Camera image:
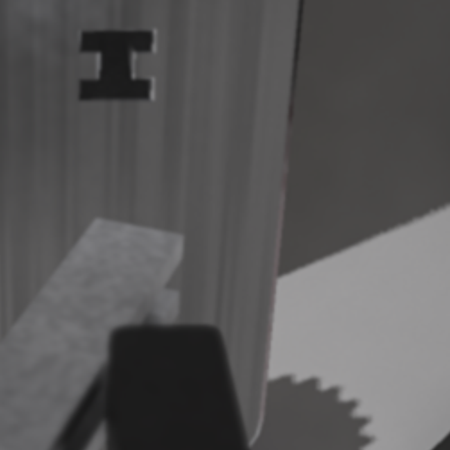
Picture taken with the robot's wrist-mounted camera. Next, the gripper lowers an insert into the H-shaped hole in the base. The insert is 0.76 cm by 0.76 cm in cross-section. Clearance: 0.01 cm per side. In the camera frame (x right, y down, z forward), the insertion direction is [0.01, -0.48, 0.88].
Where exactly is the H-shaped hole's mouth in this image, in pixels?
(116, 66)

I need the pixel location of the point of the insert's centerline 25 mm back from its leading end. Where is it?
(23, 436)

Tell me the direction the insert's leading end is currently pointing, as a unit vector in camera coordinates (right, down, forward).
[0.39, -0.46, 0.79]

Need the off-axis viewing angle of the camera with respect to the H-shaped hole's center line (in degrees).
21 degrees

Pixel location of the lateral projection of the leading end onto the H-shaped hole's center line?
(141, 221)

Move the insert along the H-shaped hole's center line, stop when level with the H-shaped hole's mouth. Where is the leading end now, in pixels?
(114, 101)

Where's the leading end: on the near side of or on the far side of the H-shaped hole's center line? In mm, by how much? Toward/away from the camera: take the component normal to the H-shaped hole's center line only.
Far side, 4 mm

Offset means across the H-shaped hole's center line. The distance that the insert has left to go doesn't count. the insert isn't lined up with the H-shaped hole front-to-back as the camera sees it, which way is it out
back, away from the camera

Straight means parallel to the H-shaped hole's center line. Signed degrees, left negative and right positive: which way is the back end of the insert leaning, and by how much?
-23°

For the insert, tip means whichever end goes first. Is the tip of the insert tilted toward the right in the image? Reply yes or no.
yes

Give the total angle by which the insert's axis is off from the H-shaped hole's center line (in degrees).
23 degrees
